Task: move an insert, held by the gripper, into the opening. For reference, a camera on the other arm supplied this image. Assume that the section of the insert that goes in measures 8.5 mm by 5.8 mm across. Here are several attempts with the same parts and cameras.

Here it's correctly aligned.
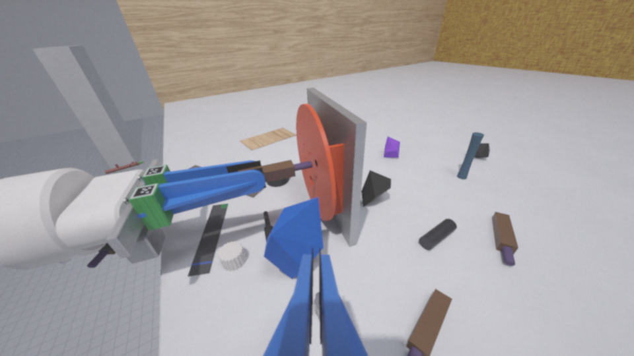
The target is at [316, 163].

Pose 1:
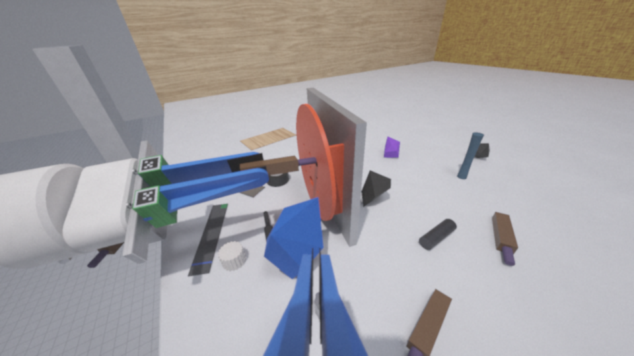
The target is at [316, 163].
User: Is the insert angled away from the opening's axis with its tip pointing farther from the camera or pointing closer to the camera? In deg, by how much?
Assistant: 0°
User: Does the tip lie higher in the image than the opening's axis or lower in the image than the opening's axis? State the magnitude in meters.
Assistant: Higher, 0.0032 m
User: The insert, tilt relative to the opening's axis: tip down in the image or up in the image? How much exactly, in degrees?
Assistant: Down, 3°
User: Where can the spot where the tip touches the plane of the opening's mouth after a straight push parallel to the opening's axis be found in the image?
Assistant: [317, 159]
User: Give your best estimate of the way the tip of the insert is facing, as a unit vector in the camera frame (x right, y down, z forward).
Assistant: [0.95, -0.16, 0.25]

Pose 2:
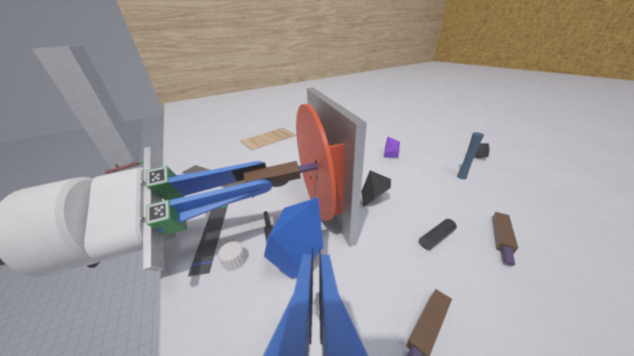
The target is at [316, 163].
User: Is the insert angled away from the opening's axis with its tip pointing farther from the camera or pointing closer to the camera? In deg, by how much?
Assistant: Closer, 2°
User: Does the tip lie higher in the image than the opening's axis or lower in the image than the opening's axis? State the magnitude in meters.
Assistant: Lower, 0.0026 m
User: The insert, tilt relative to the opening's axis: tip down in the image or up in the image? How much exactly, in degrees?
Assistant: 0°
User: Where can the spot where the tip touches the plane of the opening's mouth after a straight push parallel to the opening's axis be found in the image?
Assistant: [317, 165]
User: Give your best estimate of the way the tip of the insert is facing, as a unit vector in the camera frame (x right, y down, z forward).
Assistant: [0.96, -0.22, 0.20]

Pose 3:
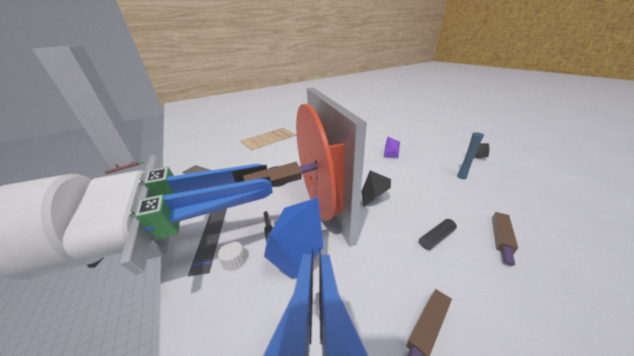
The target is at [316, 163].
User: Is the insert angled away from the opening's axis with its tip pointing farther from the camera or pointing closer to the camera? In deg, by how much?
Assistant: Farther, 6°
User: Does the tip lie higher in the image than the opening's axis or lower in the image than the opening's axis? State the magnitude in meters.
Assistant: Lower, 0.0024 m
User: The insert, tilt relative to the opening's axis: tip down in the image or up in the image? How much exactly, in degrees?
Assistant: Up, 3°
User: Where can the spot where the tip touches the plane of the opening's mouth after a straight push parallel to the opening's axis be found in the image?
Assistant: [317, 165]
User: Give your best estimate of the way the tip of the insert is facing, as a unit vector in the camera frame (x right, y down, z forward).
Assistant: [0.91, -0.27, 0.33]

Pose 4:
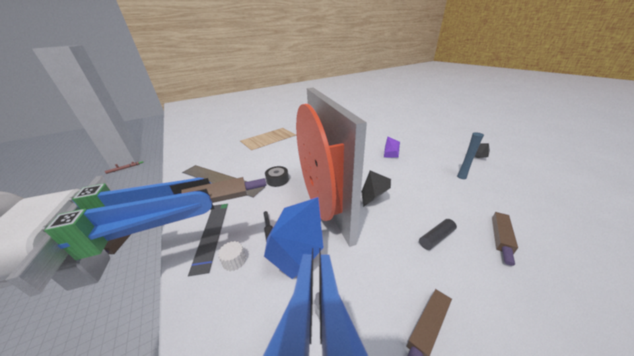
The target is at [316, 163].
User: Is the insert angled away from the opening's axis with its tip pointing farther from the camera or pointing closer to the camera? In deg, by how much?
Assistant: 0°
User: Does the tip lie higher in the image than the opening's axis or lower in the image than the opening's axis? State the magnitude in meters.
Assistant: Lower, 0.0079 m
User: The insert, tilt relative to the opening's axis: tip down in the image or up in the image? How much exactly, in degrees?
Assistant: 0°
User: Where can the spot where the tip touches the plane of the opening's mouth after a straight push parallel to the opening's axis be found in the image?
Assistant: [318, 170]
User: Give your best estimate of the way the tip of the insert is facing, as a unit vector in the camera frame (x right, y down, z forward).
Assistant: [0.95, -0.21, 0.24]

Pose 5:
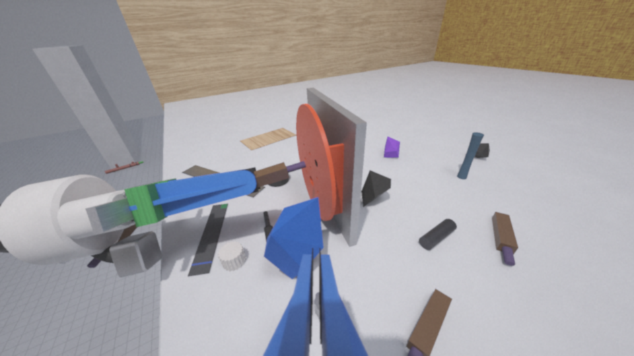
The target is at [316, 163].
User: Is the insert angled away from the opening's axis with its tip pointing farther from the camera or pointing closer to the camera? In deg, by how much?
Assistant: Closer, 4°
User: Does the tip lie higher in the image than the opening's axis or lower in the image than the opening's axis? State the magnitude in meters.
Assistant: Higher, 0.0014 m
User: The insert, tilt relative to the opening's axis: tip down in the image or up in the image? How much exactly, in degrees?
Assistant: Up, 6°
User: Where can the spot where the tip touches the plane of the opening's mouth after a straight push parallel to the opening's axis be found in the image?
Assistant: [316, 161]
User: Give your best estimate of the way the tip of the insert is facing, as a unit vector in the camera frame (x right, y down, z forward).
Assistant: [0.94, -0.31, 0.17]

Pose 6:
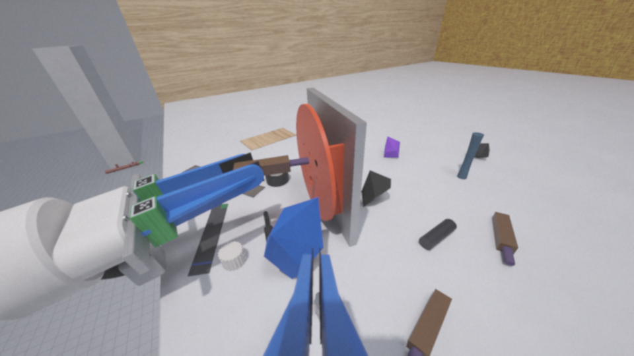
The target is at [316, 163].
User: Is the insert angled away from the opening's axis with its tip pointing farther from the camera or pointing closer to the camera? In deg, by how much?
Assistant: Closer, 6°
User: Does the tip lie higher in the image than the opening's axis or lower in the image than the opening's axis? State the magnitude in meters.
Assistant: Higher, 0.0042 m
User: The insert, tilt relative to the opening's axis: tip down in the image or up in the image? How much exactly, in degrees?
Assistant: Down, 3°
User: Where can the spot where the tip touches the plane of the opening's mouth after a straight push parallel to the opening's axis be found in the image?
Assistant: [316, 159]
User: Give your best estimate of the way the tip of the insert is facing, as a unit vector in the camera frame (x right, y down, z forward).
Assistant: [0.98, -0.15, 0.15]
